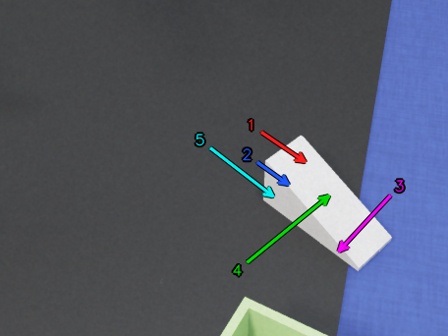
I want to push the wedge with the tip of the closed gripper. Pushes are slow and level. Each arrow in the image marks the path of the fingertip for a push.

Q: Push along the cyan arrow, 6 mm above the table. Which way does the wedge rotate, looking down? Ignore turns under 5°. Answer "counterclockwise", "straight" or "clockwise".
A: counterclockwise
